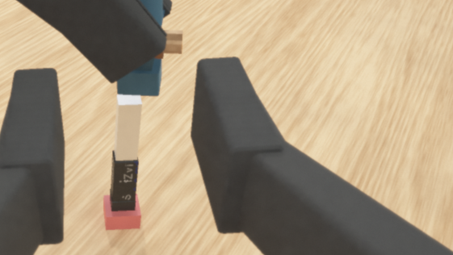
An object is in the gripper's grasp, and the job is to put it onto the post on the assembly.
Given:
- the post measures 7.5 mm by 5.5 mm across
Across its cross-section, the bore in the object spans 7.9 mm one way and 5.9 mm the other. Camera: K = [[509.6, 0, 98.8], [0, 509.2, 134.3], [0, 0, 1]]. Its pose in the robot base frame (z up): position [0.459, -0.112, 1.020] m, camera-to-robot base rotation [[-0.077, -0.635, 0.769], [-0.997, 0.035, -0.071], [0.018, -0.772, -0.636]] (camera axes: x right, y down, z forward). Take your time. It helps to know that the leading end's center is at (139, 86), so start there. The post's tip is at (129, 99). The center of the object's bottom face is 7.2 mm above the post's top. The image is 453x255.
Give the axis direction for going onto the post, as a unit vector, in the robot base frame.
[0.00, 0.00, -1.00]
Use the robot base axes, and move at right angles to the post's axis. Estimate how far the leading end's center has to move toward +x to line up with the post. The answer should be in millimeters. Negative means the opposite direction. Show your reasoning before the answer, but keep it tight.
Move to the right ≈ -2.9 mm, along [-0.17, -0.98, 0.00]
Move away from the viewer ≈ 2.9 mm, along [0.98, -0.17, 0.00]
x: -2.9 × -0.17 + 2.9 × 0.98 = 3.3 mm
Answer: +3.3
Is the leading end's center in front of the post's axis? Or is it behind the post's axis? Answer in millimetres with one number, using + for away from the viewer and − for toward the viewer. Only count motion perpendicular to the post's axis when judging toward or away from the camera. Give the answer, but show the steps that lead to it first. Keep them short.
Leading end at (139, 86), post at (129, 99)
Gap along the axis ≈ 7.2 mm
Pushed straight on, it lands at (138, 105)
Its miss has a component of 5.4 px toward the viewer
Scale that way ≈ 1.84 px/mm
Offset = 5.4 / 1.84 = 2.9 mm
Answer: -2.9
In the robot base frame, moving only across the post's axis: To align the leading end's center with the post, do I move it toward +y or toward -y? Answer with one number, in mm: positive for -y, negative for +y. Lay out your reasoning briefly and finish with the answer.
Move to the right ≈ -2.9 mm, along [-0.17, -0.98, 0.00]
Move away from the viewer ≈ 2.9 mm, along [0.98, -0.17, 0.00]
y: -2.9 × -0.98 + 2.9 × -0.17 = 2.3 mm
Answer: -2.3
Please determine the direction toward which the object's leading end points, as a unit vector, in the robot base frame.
[-0.02, -0.08, -1.00]
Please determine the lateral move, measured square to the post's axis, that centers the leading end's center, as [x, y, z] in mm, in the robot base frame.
[3.4, 2.4, 0.0]
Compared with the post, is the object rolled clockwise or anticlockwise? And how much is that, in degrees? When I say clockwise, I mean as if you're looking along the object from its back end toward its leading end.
14° clockwise
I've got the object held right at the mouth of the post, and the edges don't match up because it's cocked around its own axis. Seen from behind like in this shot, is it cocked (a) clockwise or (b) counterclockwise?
a
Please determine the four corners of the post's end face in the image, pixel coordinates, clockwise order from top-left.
(116, 94), (139, 94), (142, 104), (118, 104)
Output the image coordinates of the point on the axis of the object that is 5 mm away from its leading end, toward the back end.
(139, 72)
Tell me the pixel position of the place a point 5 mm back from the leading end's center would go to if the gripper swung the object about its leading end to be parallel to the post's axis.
(140, 72)
